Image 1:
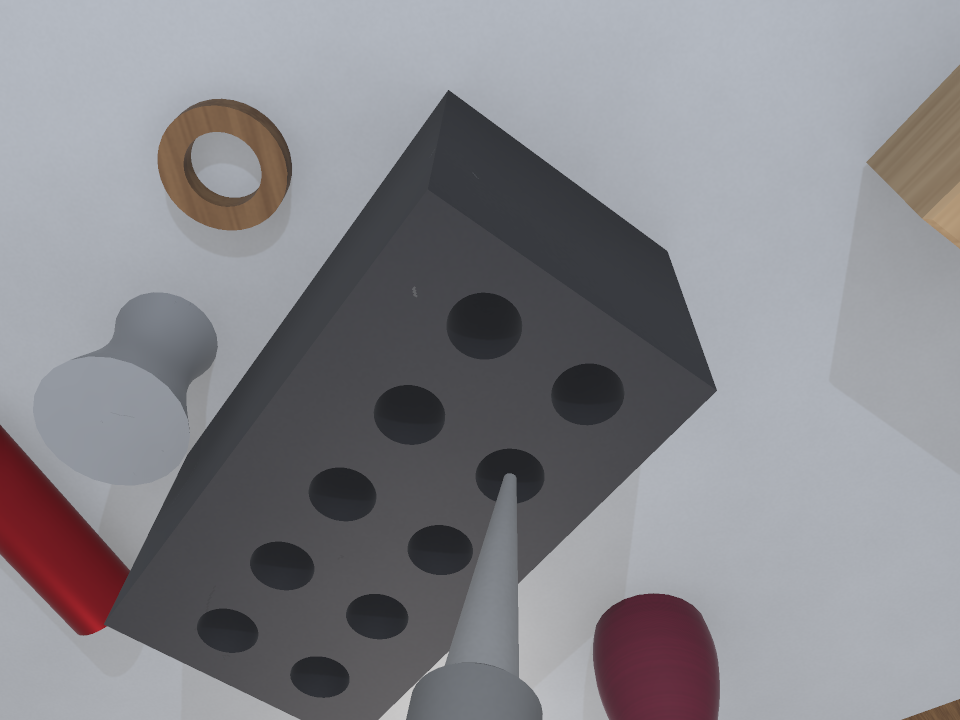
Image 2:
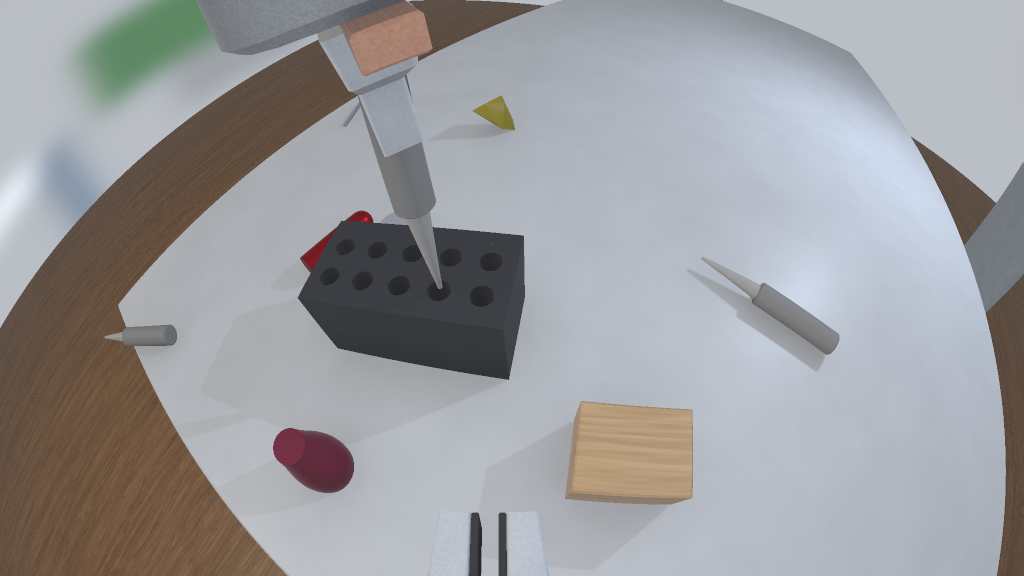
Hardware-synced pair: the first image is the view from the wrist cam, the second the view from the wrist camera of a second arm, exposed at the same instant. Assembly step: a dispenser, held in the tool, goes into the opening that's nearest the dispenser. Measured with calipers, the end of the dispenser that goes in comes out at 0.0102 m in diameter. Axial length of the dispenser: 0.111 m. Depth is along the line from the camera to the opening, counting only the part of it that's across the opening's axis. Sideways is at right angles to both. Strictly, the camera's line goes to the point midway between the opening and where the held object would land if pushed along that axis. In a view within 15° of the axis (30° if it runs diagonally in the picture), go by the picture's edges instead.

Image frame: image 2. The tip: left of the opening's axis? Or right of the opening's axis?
right

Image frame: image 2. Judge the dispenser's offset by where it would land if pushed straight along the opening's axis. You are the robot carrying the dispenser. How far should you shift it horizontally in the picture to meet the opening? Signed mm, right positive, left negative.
-1.1 mm

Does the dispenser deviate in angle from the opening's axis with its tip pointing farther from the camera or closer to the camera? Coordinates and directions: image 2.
closer

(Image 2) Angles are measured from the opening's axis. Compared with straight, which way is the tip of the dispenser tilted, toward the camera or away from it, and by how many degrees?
Toward the camera, 5.2°

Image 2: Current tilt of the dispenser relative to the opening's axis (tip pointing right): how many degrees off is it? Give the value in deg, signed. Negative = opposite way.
0.6
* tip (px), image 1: (510, 478)
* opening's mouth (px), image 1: (510, 476)
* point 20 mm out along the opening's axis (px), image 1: (510, 561)
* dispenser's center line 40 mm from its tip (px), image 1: (481, 674)
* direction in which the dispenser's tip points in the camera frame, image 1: [0.12, -0.50, 0.86]
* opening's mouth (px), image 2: (438, 290)
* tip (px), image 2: (440, 287)
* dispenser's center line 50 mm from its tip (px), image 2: (411, 194)
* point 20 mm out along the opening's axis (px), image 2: (429, 261)
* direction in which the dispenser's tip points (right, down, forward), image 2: [0.08, 0.66, 0.75]
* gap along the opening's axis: 1.8 mm
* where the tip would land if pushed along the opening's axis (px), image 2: (441, 289)
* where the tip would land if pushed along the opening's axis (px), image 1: (510, 471)

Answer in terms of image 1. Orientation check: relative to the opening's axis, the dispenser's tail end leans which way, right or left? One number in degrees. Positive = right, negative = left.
-5.2
